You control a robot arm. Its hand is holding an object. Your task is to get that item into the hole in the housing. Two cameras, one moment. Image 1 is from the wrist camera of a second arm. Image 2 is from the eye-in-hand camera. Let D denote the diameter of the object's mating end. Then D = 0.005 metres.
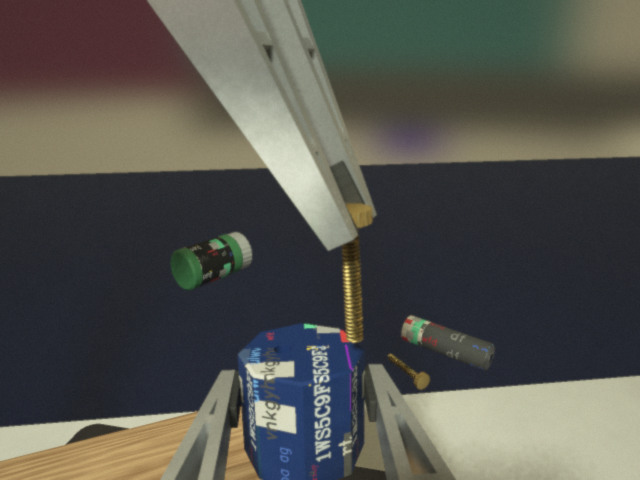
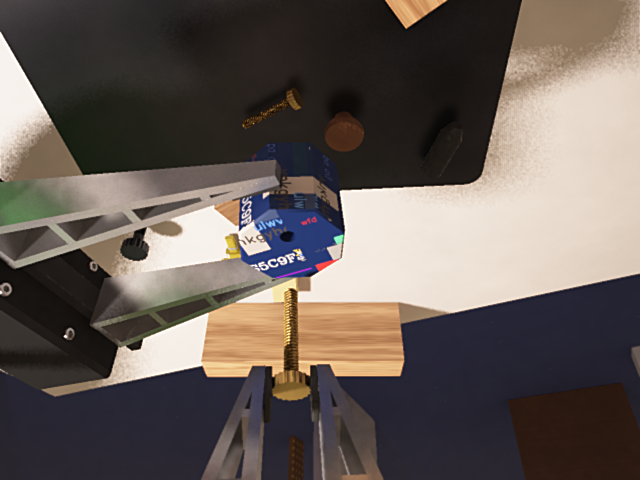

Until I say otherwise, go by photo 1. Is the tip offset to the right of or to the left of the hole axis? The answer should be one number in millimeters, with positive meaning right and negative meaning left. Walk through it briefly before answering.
Tip at (354,338), hole at (282,349)
Gap along the axis ≈ 6.4 mm
Pushed straight in, it lands at (354,359)
Its miss has a component of 71.5 px right
Scale that way ≈ 3.42 px/mm
Offset = 71.5 / 3.42 = 20.9 mm
=> 20.9
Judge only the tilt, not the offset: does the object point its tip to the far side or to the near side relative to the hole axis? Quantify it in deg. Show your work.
If it were straight, the object would be seen about 63° from end-on
It's seen about 62° from end-on
Its back end leans 63 - 62 = 1° to the near side, so its tip points to the far side
=> Far side, 1 degree
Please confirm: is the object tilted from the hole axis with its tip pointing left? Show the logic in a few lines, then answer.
Tip at (354,338)
30 mm back along its center line: (350,237)
If it were straight, that would be at (354,236)
The difference has a component of 4.6 px left
At about 3.75 px/mm, that's 4.6 / 3.75 = 1.2 mm
Its back end leans asin(1.2 / 30) = 2° that way, so its tip points right
=> No
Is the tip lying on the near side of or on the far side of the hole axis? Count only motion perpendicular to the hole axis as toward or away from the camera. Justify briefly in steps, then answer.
Photo 1: tip at (354,338), hole at (282,349)
Photo 2: tip at (290,291), hole at (288,236)
Let g be the gap along the axis, d the offset away from photo 1's camera, and s the offset to the right in photo 1
s ≈ 20.9 mm
In photo 1 it looks 1.7 mm out along the axis: 0.89 g + 0.46 d - 0.03 s = 1.7
In photo 2 it looks 0.1 mm across the axis (right is positive): 0.95 d + 0.32 s = 0.1
Solving: g = 6.2 mm, d = -6.9 mm
=> Near side
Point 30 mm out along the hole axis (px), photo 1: (279,253)
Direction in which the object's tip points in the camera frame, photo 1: [0.06, 0.95, 0.29]
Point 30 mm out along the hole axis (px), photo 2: (291,313)
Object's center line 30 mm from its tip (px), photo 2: (291,367)
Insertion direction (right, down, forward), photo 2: [-0.07, -0.75, 0.66]
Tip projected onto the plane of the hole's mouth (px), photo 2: (290,277)
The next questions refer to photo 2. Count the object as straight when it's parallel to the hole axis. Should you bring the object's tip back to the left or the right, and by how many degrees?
The left, 2°
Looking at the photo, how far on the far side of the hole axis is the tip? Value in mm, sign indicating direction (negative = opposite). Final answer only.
22.1
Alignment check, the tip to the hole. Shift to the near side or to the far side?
Near side
